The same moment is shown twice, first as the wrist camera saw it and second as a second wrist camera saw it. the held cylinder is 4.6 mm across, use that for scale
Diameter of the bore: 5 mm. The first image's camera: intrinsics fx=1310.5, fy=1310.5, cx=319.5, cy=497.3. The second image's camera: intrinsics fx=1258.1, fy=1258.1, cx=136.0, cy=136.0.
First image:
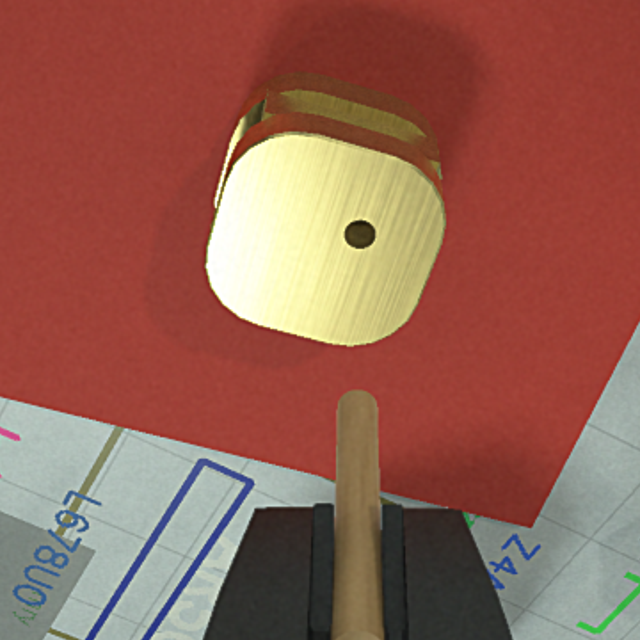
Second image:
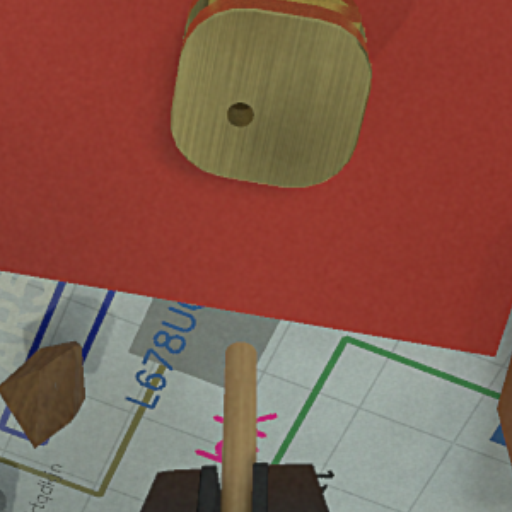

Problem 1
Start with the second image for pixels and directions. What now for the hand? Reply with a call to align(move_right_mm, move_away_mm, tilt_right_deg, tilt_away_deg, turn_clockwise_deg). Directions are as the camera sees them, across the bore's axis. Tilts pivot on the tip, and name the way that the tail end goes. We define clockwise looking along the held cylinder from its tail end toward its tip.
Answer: align(-1.7, -10.0, -1, -7, 0)
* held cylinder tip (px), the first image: (357, 407)
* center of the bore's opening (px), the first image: (360, 234)
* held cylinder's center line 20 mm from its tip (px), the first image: (357, 501)
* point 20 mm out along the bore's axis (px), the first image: (359, 300)
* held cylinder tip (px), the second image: (241, 353)
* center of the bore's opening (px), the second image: (240, 114)
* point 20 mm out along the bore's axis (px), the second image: (237, 163)
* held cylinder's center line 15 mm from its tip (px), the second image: (239, 429)
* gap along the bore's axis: 61.0 mm
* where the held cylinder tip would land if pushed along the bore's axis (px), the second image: (247, 163)
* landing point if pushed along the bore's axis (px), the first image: (359, 173)
